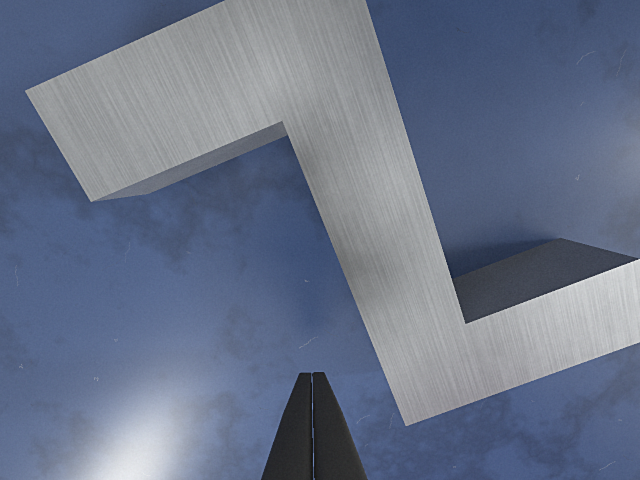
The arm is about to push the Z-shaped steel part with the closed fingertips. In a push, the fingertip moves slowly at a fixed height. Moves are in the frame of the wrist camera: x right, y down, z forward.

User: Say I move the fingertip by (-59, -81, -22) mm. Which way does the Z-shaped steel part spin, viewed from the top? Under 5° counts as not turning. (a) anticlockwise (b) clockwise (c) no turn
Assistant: b
